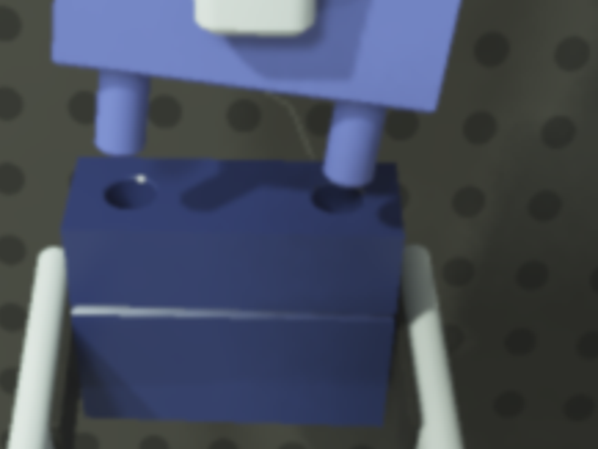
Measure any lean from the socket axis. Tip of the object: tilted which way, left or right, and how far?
6.8° to the left
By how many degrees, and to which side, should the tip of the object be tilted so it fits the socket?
6.8° to the right
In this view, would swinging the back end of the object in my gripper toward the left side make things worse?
No
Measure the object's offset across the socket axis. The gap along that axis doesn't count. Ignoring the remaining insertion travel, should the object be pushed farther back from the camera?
Yes.
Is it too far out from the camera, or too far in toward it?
Too far in toward the camera, 8.1 mm.
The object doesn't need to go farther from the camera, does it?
Yes, it does.
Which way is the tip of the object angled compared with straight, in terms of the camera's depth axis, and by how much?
Toward the camera, 8.2°
